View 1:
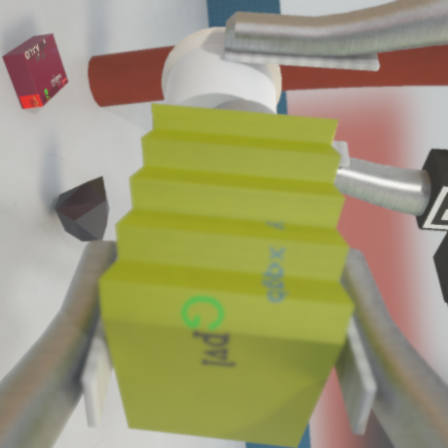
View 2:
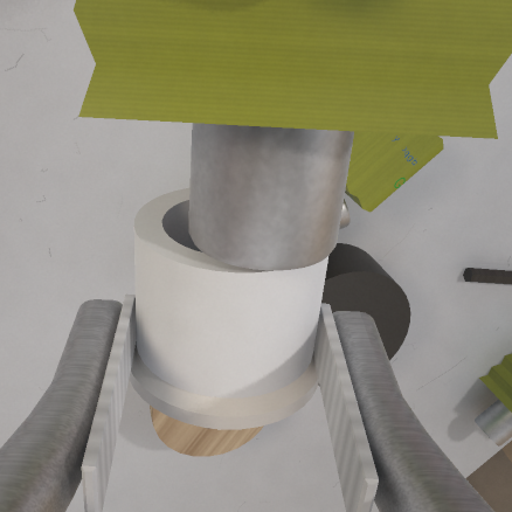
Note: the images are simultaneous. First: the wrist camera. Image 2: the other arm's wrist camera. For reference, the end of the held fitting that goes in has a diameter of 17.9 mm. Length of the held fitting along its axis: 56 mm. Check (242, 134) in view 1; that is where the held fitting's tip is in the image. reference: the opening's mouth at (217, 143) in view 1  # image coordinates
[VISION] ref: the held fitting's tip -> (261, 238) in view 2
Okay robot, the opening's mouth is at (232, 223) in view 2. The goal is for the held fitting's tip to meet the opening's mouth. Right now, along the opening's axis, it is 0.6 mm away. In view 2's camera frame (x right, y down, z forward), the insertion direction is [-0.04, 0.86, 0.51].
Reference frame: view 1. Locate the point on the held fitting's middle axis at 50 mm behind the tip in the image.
(220, 352)
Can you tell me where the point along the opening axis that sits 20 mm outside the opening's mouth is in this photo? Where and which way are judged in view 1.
(212, 213)
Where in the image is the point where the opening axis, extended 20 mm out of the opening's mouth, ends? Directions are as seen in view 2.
(244, 62)
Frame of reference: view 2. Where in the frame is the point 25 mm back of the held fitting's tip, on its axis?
(283, 16)
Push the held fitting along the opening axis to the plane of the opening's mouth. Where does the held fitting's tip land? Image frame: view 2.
(261, 242)
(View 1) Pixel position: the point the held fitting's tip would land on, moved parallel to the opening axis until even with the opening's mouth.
(242, 132)
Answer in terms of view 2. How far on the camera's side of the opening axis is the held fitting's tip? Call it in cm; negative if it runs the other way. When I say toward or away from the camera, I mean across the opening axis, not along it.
+0.5
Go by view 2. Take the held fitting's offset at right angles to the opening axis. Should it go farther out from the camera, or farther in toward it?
Farther out from the camera, 5 mm.
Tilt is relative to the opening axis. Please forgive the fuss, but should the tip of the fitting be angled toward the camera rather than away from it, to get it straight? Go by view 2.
No
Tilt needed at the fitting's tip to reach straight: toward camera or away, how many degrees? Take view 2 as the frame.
Away, 3°
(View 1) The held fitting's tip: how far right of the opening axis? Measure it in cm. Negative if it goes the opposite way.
+0.5
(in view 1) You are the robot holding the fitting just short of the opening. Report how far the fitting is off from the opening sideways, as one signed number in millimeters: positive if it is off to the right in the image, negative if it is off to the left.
+5 mm
